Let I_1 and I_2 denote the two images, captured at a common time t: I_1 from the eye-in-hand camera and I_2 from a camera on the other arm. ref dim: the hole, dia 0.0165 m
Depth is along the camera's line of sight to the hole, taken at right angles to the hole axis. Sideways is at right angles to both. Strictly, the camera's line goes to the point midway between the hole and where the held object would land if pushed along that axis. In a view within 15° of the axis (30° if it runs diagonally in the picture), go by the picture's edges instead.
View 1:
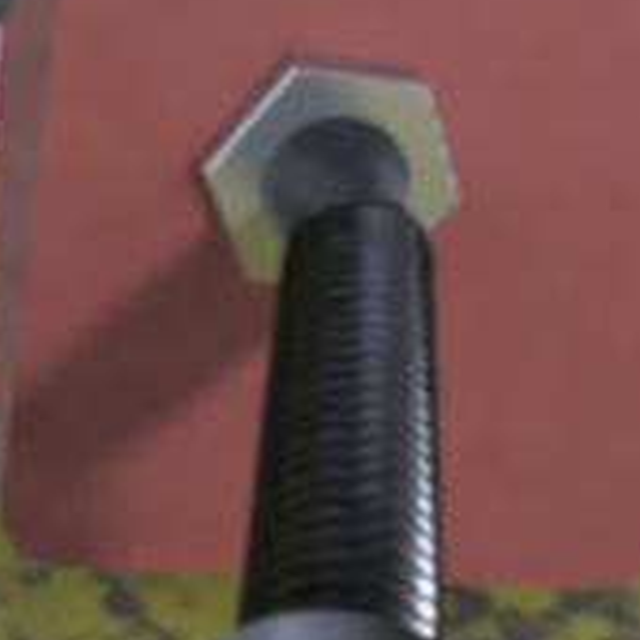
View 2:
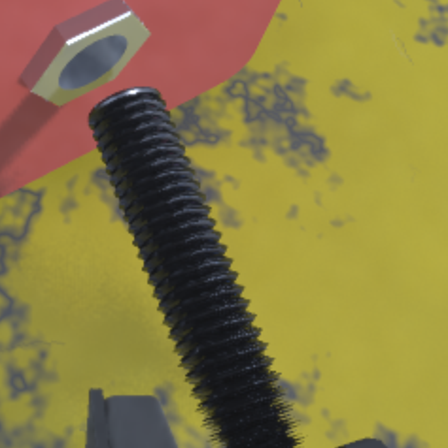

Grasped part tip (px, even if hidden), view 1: x=358, y=258
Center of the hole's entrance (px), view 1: x=335, y=188
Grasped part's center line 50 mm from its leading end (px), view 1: x=343, y=561
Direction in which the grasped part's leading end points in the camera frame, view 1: [0.03, -0.64, 0.76]
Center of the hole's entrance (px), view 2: x=93, y=63
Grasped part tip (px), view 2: x=123, y=106
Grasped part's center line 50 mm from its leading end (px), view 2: x=221, y=351
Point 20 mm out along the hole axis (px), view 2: x=149, y=140
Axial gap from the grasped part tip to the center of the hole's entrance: 10.5 mm
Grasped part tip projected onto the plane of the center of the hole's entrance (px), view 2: x=95, y=67
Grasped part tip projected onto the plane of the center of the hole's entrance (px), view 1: x=337, y=208
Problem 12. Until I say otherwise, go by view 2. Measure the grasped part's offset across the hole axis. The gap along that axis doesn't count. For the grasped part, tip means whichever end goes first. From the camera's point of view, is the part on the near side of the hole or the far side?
The far side.
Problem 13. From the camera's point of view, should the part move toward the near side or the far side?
Toward the near side.
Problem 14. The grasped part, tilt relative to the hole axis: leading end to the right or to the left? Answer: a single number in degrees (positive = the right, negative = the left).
13
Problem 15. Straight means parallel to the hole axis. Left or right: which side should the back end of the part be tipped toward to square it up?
Right
